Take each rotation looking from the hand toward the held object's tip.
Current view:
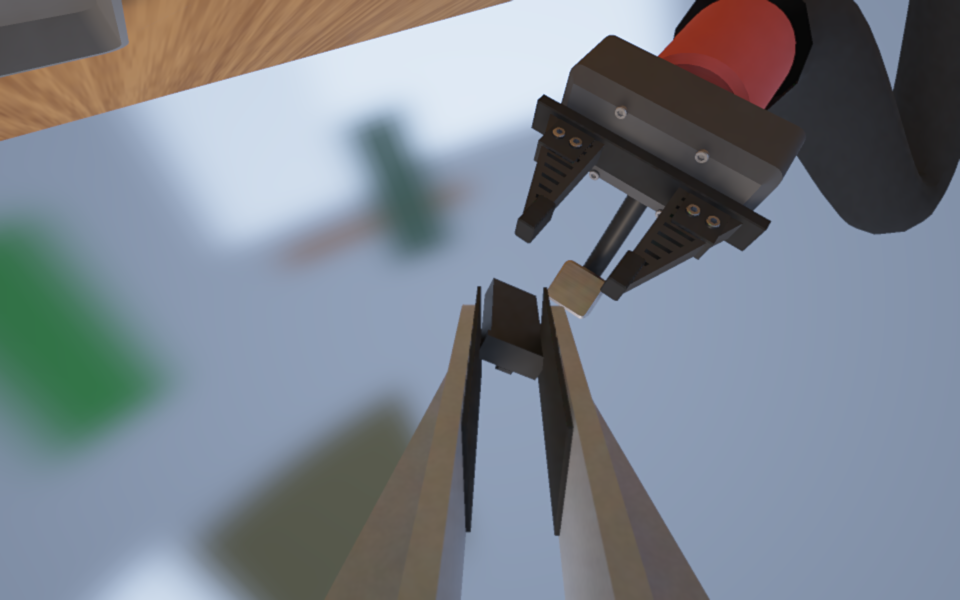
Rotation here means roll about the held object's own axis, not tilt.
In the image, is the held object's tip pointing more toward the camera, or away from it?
away
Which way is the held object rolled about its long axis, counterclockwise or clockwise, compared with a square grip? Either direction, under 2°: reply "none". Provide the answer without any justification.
clockwise
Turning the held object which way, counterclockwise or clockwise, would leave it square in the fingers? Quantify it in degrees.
counterclockwise, 25°
